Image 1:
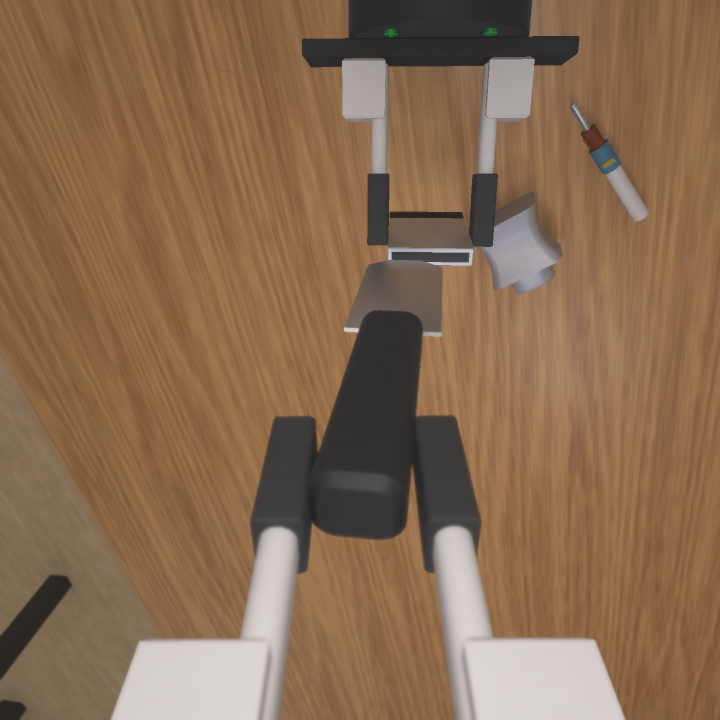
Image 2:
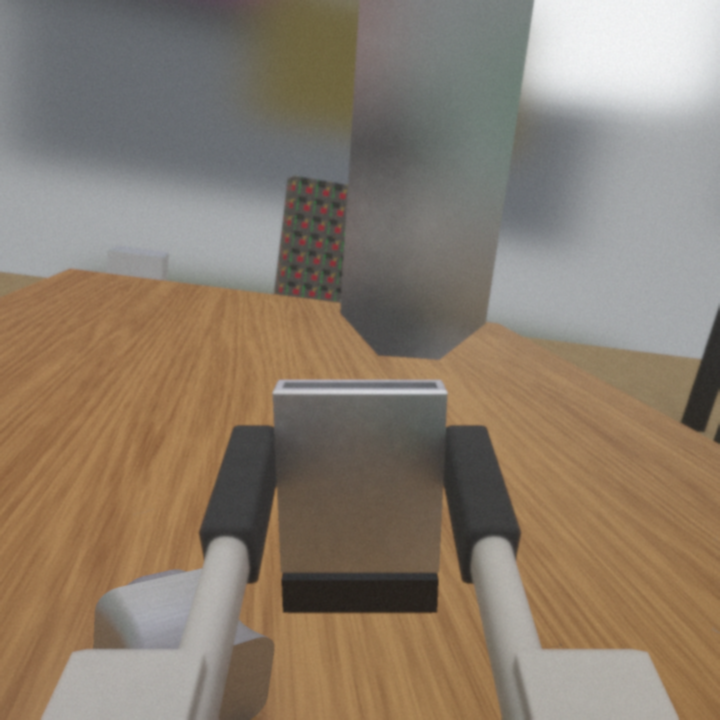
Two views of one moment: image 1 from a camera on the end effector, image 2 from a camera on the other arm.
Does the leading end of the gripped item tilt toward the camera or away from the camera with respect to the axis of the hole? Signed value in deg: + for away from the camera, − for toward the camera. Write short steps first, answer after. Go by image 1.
Leading end at (406, 260)
50 mm back along its center line: (396, 310)
If it were straight, that would be at (408, 318)
The difference has a component of 8.9 px toward the camera
At about 2.92 px/mm, that's 8.9 / 2.92 = 3.0 mm
Its rear end leans asin(3.0 / 50) = 3° that way, so its leading end points away from the camera
So: 3
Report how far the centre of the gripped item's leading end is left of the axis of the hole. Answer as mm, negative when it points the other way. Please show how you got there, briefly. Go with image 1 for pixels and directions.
Leading end at (406, 260), hole at (430, 257)
Gap along the axis ≈ 5.9 mm
Pushed straight in, it lands at (406, 255)
Its miss has a component of 23.8 px left
Scale that way ≈ 2.55 px/mm
Offset = 23.8 / 2.55 = 9.3 mm
So: 9.3
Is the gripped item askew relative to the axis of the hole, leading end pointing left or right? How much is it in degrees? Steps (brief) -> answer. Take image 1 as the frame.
Leading end at (406, 260)
50 mm back along its center line: (396, 310)
If it were straight, that would be at (408, 318)
The difference has a component of 10.7 px left
At about 3.24 px/mm, that's 10.7 / 3.24 = 3.3 mm
Its rear end leans asin(3.3 / 50) = 4° that way, so its leading end points right
So: Right, 4°
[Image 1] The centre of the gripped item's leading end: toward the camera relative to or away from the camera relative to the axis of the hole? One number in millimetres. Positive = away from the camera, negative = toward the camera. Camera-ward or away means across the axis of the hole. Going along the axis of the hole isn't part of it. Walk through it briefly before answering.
Image 1: leading end at (406, 260), hole at (430, 257)
Image 2: leading end at (408, 357), hole at (359, 385)
Let g be the gap along the axis, d the offset away from image 1's camera, and s the offset to the right in image 1
s ≈ -9.3 mm
In image 1 it looks 0.0 mm out along the axis: 0.35 g + 0.94 d + 0.06 s = 0.0
In image 2 it looks 5.4 mm out along the axis: 0.95 g + 0.32 d - 0.04 s = 5.4
Solving: g = 5.8 mm, d = -1.6 mm
So: -1.6
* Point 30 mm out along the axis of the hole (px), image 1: (434, 287)
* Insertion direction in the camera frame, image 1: [0.06, -0.51, 0.86]
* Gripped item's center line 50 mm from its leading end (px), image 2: (439, 72)
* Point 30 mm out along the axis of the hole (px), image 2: (359, 230)
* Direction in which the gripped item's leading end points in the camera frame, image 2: [-0.07, 0.94, 0.33]
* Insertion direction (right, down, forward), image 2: [0.00, 0.96, 0.28]
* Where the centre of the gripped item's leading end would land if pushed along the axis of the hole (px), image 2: (407, 386)
